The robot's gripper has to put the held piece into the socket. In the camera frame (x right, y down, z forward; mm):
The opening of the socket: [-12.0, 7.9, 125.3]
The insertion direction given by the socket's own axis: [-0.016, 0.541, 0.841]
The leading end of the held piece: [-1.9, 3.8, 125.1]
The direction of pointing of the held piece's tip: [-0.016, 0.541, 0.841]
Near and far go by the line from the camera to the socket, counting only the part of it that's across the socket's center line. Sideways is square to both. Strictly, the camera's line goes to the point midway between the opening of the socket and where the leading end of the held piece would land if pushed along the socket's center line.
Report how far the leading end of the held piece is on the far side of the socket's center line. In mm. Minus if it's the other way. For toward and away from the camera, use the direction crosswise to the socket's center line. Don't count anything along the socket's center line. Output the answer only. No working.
+2.5
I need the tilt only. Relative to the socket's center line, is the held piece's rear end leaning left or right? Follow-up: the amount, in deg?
0°
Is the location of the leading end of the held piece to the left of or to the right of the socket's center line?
right
